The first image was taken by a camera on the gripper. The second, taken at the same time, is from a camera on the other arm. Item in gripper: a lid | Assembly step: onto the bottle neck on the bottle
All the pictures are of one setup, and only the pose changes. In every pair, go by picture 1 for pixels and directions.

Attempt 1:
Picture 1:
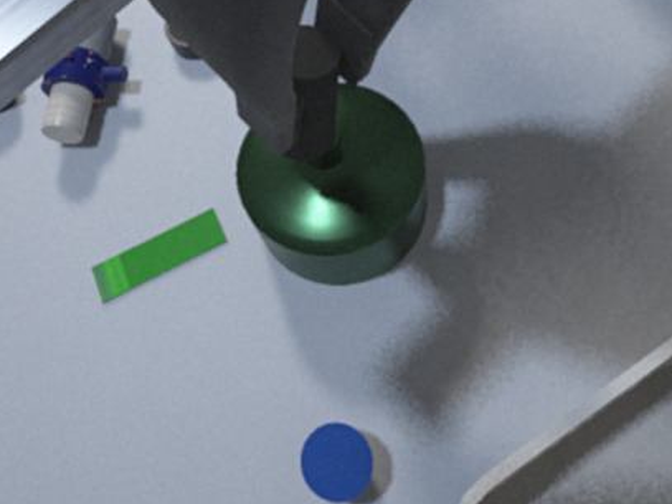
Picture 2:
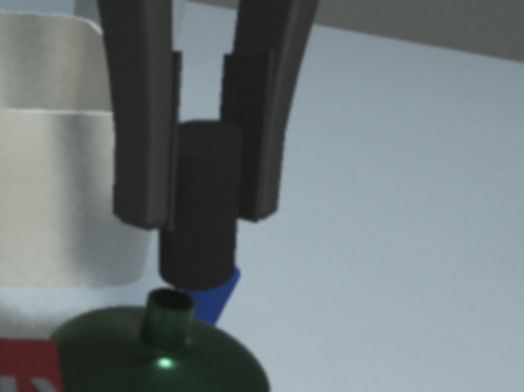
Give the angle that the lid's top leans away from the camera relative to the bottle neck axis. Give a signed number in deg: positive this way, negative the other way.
6.7
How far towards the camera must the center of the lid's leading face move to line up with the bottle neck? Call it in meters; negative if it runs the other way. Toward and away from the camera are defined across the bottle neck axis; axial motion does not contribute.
-0.002
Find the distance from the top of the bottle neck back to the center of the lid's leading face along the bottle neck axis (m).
0.007 m

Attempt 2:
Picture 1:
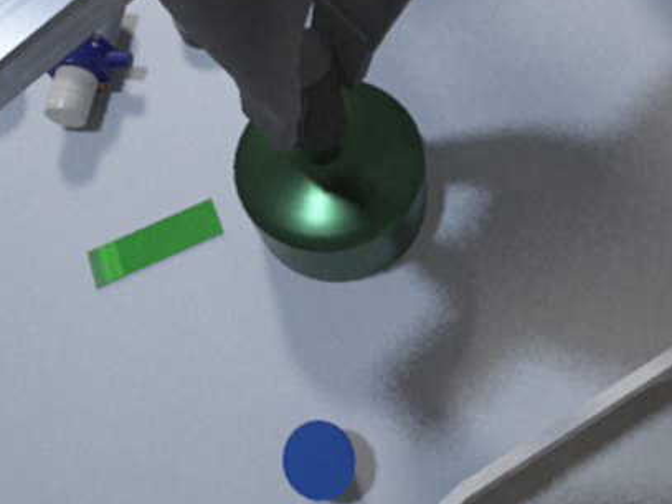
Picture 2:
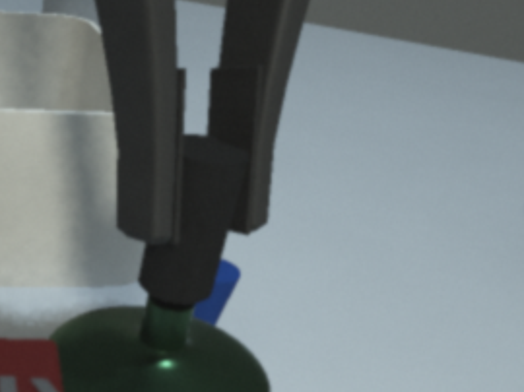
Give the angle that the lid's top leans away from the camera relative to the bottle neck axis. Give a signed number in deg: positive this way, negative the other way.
0.0
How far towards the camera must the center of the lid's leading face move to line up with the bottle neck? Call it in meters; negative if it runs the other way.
0.000
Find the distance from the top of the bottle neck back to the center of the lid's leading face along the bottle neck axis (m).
0.003 m
